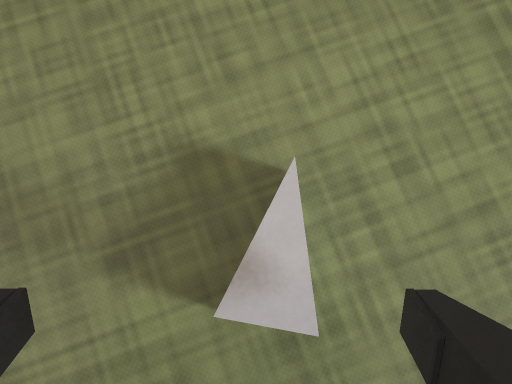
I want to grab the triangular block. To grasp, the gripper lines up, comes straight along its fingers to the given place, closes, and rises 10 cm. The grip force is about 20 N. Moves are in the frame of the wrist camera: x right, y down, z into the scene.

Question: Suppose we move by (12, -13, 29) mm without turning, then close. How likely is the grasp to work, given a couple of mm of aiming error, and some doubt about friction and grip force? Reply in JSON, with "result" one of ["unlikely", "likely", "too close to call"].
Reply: {"result": "too close to call"}
